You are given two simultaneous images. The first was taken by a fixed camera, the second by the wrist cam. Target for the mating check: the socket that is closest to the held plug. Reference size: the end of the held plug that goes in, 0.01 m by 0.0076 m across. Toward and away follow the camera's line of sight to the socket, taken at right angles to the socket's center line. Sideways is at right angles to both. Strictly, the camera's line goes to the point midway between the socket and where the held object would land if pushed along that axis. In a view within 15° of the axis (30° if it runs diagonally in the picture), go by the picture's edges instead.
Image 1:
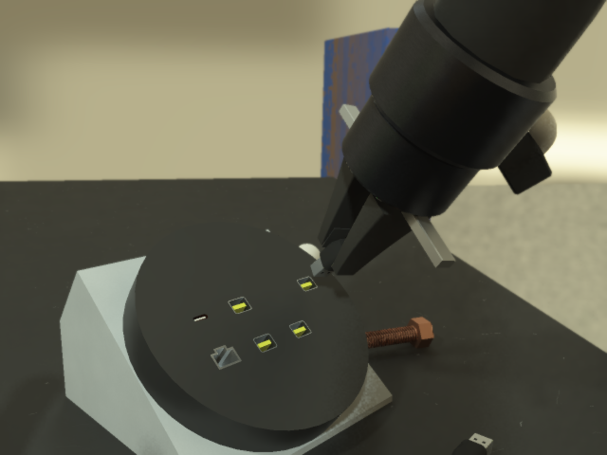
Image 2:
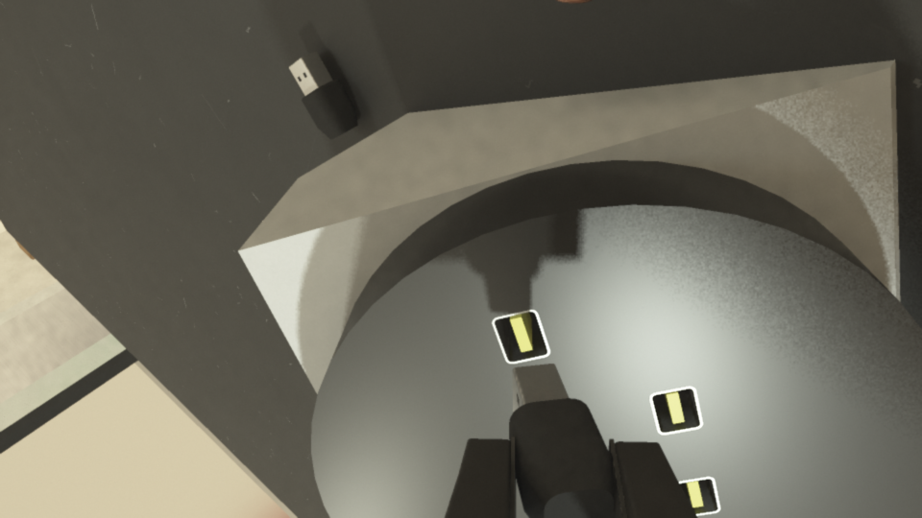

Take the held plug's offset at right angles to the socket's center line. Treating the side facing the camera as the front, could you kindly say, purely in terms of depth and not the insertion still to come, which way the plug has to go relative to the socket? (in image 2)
Toward the front
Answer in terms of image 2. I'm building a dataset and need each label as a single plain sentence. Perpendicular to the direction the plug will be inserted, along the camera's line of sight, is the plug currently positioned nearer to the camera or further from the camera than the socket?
It is positioned further from the camera.
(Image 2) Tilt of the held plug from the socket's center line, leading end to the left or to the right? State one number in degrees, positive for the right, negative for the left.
-11
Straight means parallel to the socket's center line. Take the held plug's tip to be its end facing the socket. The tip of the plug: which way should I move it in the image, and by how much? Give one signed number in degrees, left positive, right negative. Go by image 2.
-11°
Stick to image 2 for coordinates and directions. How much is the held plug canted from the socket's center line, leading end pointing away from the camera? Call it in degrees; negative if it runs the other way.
3
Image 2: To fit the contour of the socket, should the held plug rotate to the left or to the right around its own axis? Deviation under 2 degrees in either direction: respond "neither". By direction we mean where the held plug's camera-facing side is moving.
Left
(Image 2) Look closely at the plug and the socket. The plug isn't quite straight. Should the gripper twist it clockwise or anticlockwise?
anticlockwise
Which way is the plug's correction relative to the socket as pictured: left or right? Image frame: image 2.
Left
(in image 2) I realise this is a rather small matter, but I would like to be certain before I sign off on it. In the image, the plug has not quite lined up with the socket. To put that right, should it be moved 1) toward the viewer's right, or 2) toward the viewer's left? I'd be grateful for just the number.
2
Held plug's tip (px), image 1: (318,271)
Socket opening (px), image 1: (307,283)
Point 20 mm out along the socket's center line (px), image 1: (322,262)
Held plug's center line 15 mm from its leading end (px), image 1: (333,258)
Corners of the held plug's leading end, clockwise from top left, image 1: (309,265), (323,265), (327,277), (313,276)
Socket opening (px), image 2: (521,337)
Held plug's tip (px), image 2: (533,388)
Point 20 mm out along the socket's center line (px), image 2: (521,407)
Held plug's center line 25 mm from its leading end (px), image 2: (571,496)
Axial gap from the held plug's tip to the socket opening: 14 mm
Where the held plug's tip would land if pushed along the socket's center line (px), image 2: (532,339)
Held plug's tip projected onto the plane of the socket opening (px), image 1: (307,286)
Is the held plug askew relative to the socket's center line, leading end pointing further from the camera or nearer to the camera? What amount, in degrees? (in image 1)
Further, 5 degrees
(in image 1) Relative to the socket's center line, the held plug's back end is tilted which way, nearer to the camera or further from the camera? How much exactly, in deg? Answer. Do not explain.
Nearer, 5 degrees
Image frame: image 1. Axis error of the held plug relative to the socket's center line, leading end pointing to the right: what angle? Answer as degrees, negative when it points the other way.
-10
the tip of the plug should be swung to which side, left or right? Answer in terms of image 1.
right
